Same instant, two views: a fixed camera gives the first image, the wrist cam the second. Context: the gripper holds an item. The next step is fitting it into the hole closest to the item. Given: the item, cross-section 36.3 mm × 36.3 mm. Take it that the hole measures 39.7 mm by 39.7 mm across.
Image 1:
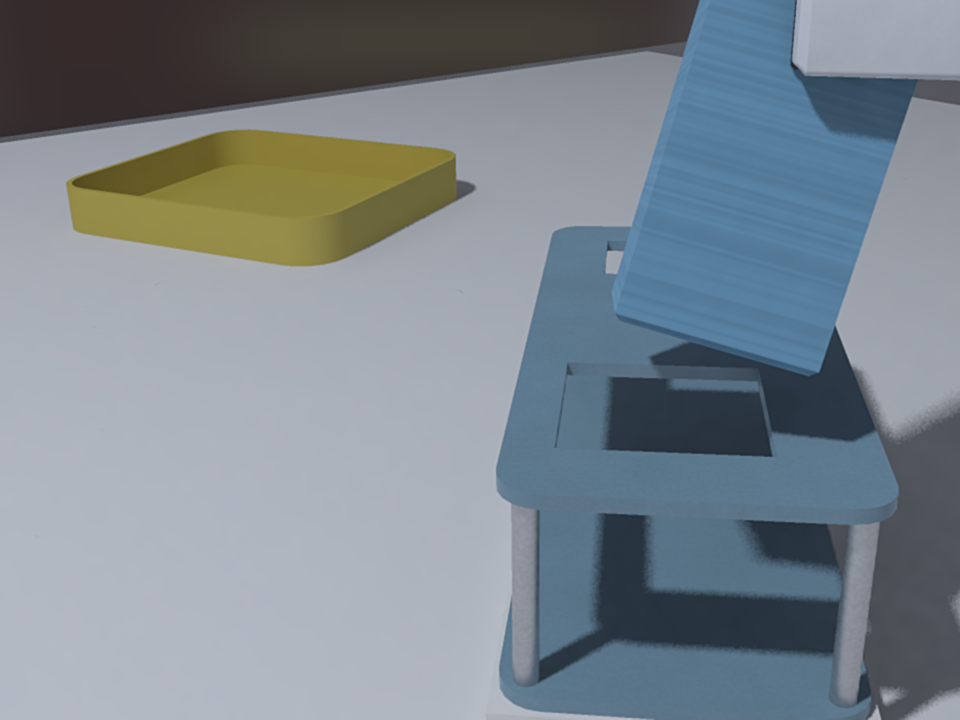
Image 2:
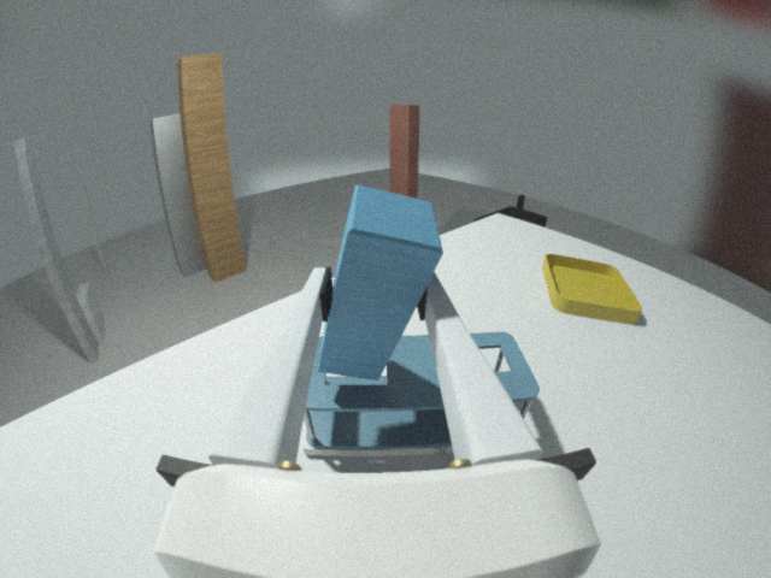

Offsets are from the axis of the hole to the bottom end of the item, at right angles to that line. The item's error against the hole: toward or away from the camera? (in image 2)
Toward
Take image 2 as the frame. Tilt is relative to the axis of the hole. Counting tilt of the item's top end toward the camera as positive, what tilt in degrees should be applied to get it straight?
-16.8°
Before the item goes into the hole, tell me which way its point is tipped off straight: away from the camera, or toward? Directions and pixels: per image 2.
Away
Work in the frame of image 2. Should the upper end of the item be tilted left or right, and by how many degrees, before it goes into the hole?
Left, 12.7 degrees
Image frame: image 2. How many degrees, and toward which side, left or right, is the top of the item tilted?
12.7 degrees, right
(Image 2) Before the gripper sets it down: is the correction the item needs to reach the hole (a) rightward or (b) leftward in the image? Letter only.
a
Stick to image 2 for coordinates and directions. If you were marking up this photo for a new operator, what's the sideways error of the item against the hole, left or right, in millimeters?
Left, 4 mm
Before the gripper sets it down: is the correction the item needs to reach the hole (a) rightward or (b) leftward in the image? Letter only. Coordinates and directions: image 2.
a
